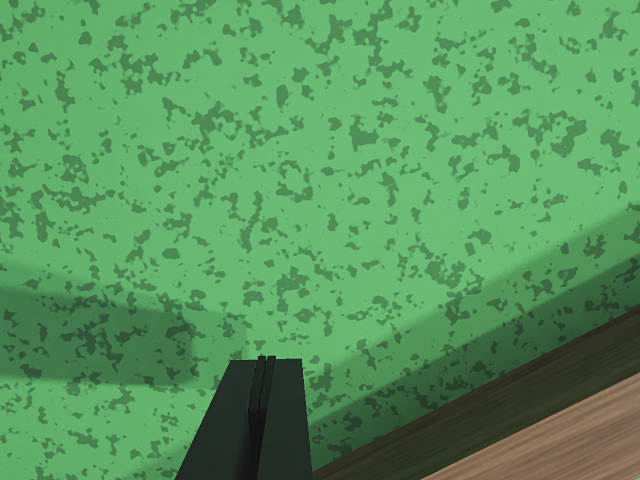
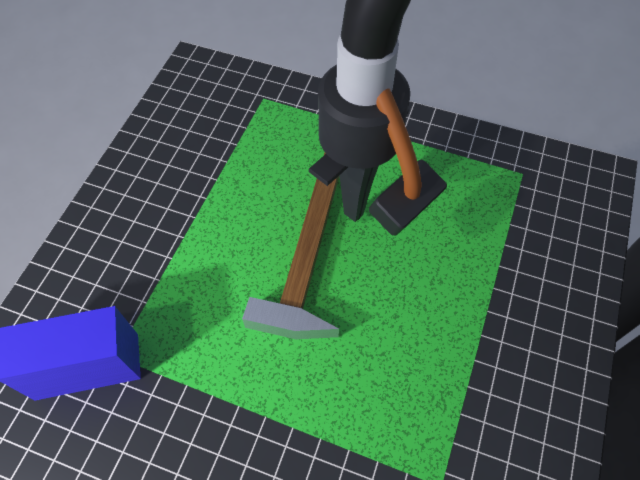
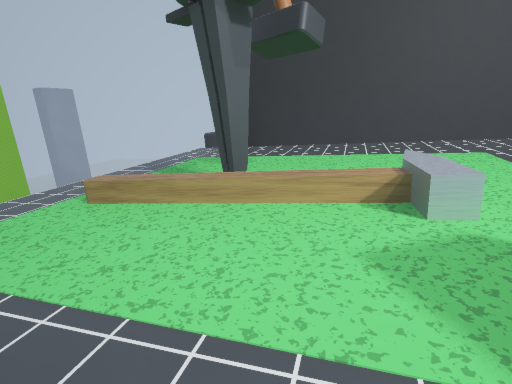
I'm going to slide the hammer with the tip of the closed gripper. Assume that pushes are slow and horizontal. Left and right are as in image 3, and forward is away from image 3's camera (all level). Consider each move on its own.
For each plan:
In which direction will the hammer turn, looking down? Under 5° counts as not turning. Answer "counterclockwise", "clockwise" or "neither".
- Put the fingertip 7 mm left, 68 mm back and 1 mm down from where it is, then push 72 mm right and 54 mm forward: clockwise
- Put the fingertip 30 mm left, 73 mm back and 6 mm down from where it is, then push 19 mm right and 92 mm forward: clockwise
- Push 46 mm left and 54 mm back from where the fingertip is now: counterclockwise
